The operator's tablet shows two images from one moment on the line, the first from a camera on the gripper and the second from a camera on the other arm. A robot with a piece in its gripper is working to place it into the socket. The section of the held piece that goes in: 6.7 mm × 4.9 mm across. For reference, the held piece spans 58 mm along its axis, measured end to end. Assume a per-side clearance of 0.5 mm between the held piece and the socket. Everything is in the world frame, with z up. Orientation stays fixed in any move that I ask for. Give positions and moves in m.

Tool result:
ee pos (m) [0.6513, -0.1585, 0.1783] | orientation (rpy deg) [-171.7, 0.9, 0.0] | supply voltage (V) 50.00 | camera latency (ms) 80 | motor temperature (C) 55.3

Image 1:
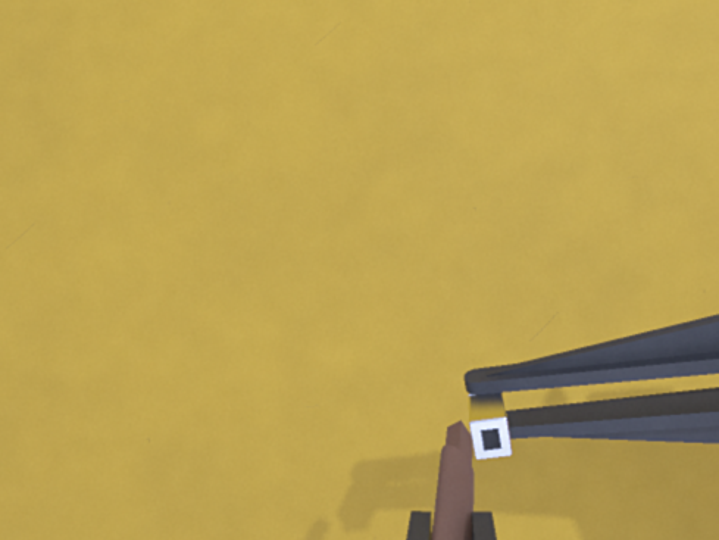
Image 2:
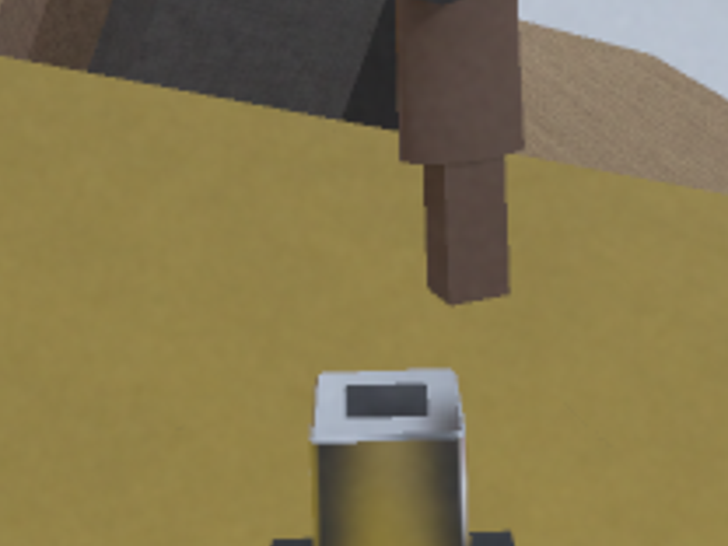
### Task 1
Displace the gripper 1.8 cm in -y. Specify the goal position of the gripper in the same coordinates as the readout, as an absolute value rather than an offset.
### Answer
[0.6513, -0.1765, 0.1783]
